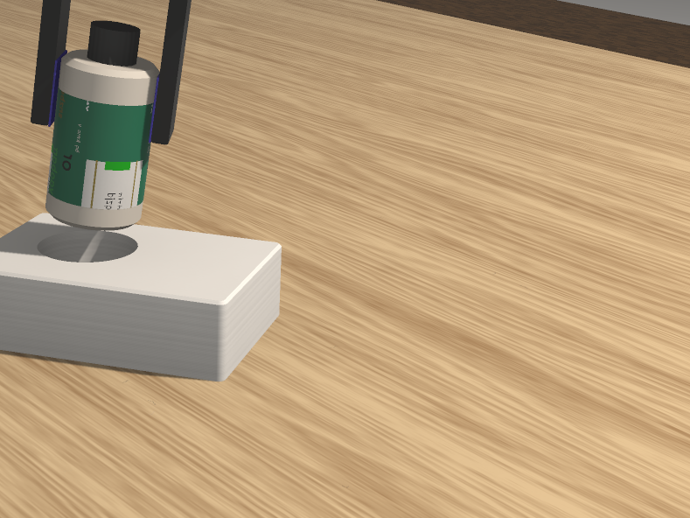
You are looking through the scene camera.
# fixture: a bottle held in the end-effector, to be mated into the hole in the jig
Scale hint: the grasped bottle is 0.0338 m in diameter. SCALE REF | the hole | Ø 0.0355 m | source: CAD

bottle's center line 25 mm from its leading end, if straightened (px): [92, 149]

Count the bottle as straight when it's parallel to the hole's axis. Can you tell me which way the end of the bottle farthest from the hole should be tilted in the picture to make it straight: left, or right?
Left
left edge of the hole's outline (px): [37, 246]
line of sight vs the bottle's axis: 70.9°
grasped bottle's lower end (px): [93, 216]
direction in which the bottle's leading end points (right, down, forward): [-0.19, 0.94, 0.29]
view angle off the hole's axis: 70.8°

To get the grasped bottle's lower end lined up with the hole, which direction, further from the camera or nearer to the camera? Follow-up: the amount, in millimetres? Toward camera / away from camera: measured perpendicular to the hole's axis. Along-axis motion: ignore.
nearer, 1.4 mm

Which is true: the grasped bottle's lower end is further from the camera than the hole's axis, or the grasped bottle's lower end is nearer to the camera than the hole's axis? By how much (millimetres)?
further, 1.4 mm
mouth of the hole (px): [88, 245]
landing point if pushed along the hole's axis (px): [93, 244]
